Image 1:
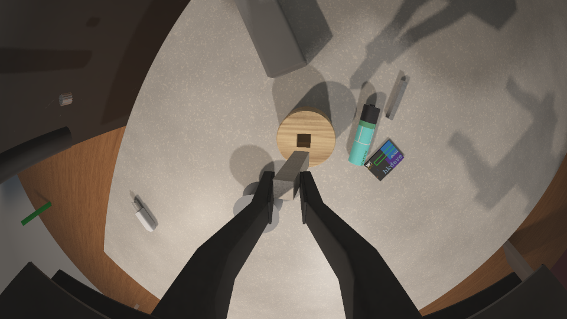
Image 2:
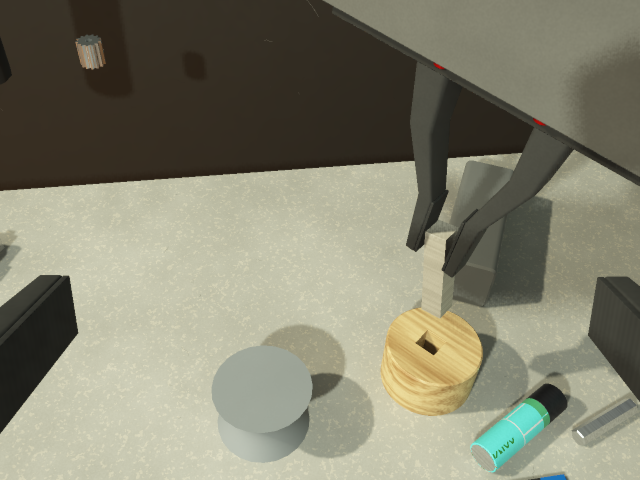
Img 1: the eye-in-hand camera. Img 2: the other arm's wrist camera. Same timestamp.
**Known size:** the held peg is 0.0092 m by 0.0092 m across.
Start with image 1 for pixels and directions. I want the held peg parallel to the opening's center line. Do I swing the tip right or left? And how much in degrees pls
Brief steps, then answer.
Tip at x=301, y=158
30 mm back along its center line: x=289, y=178
If it were straight, that would be at x=298, y=179
The difference has a component of 8.8 px left
At about 2.07 px/mm, that's 8.8 / 2.07 = 4.3 mm
Its back end leans asin(4.3 / 30) = 8° that way, so its tip points right
So: left, 8 deg

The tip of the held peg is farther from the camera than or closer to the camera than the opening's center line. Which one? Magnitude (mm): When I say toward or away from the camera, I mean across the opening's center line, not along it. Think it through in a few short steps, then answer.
Image 1: tip at x=301, y=158, opening at x=303, y=140
Image 2: tip at x=436, y=307, opening at x=430, y=342
Let g be the gap along the axis, d the offset away from image 1's camera, and s the offset to the right in image 1
s ≈ 0.4 mm
In image 1 it looks 10.9 mm out along the axis: 0.26 g + 0.97 d = 10.9
In image 2 it looks 14.7 mm out along the axis: 0.62 g - 0.69 d - 0.37 s = 14.7
Solving: g = 28.1 mm, d = 3.7 mm
So: farther, 3.7 mm
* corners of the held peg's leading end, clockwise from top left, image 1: x=294, y=150, x=309, y=151, x=308, y=166, x=294, y=164
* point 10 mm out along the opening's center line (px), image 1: x=303, y=144
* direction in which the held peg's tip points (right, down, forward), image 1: [0.27, -0.33, 0.90]
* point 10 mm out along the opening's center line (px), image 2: x=434, y=328
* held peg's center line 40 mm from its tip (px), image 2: x=441, y=234
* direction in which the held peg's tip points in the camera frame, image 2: [0.07, 0.78, 0.63]
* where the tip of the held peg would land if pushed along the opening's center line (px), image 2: x=426, y=347
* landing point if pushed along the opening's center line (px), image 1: x=303, y=145
